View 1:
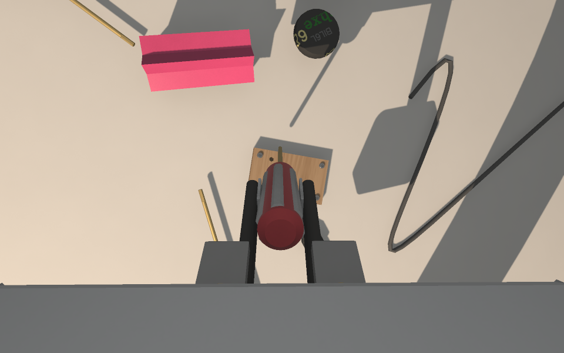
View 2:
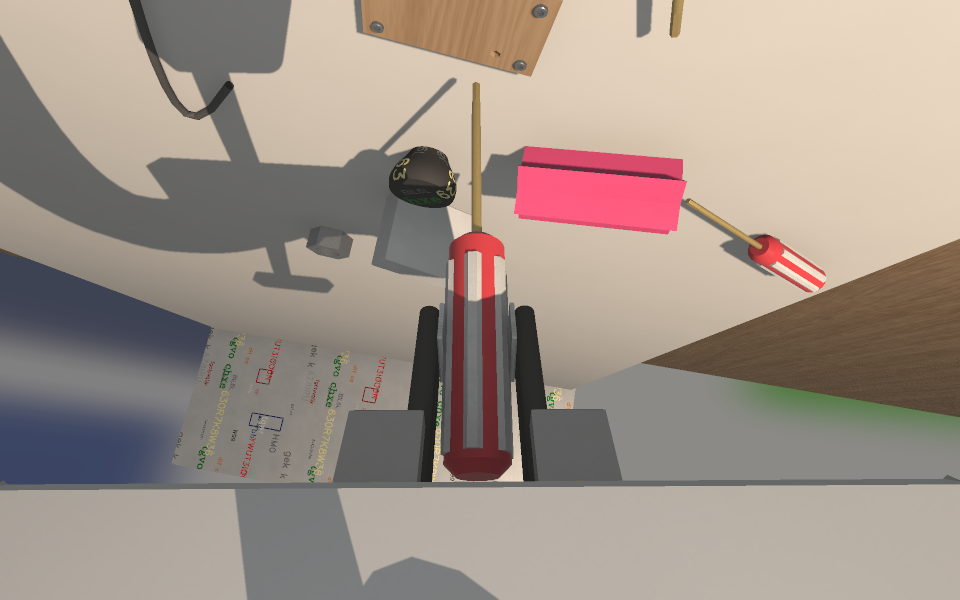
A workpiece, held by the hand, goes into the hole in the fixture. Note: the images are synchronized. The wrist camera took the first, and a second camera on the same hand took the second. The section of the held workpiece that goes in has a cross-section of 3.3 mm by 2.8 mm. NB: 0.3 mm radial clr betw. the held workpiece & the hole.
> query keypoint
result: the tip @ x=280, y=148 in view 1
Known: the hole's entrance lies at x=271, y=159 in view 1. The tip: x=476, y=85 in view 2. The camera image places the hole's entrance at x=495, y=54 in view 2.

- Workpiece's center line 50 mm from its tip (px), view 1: x=280, y=164
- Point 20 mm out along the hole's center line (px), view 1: x=275, y=158
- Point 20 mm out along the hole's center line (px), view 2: x=486, y=101
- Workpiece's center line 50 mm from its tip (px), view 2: x=476, y=185
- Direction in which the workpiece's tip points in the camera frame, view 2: [-0.01, -0.87, 0.49]
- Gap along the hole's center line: 7.6 mm
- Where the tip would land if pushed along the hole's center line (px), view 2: x=479, y=67
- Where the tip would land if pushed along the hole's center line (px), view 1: x=278, y=148
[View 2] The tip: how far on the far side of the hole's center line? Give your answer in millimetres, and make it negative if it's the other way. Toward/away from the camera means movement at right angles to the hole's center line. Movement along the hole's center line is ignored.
9.4
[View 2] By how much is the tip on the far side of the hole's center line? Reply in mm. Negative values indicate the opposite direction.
9.4
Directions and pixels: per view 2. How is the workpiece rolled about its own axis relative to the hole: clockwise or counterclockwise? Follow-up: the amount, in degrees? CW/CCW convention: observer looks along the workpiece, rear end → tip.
Unclear from this view: probably between 4° clockwise and 35° counterclockwise. I'd look again from closer, or from another side.
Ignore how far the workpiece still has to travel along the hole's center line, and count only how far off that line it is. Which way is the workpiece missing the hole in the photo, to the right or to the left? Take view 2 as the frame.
It's missing it to the left.
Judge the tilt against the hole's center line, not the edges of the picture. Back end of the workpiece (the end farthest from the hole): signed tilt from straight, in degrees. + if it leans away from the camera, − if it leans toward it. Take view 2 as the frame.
-17°
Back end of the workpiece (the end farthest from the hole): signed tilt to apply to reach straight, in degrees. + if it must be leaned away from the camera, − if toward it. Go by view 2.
17°
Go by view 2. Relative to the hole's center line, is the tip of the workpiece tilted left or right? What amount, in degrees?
Left, 8°
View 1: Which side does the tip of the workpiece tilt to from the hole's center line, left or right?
Right
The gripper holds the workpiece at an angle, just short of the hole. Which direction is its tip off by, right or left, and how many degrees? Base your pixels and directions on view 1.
Right, 10 degrees
